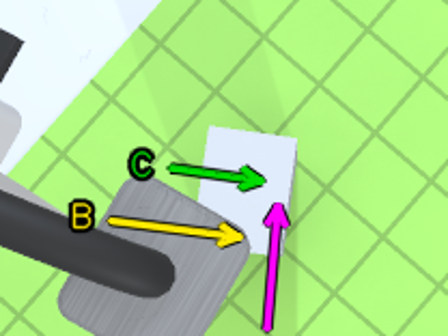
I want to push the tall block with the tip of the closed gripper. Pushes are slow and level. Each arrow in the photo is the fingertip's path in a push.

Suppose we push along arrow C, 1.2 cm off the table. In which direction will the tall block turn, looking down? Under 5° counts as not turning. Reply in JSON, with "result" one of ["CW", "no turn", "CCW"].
{"result": "CW"}
